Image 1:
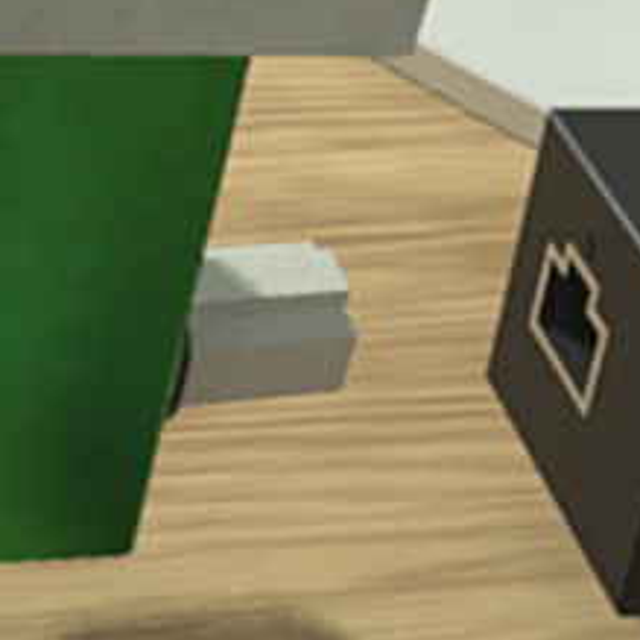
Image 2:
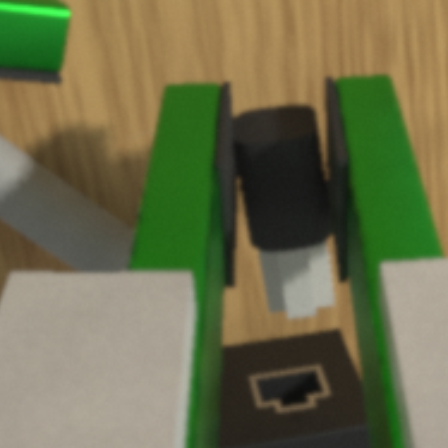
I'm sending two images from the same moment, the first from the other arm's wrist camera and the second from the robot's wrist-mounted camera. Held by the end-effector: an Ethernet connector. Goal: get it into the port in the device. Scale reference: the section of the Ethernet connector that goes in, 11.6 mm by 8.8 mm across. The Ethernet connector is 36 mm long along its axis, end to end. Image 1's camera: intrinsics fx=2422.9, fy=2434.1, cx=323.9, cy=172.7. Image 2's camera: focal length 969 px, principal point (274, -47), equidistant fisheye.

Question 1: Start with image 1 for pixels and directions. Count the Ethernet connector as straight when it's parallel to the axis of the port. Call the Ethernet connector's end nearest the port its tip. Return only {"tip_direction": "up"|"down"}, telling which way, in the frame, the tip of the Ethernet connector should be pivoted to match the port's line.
{"tip_direction": "down"}

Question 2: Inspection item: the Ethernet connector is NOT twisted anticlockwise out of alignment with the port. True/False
True

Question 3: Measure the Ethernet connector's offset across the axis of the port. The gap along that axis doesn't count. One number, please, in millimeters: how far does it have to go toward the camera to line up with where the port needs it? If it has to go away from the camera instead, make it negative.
+2 mm

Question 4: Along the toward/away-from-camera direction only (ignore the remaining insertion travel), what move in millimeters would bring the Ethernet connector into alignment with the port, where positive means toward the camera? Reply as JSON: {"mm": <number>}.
{"mm": 2}

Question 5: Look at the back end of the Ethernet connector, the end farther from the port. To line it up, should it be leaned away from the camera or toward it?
Away

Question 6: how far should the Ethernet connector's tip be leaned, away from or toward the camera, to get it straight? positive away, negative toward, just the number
-4°

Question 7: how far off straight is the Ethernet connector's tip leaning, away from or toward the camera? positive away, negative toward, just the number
+4°

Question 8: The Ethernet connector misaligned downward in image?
No

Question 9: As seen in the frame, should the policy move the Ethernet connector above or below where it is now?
Below
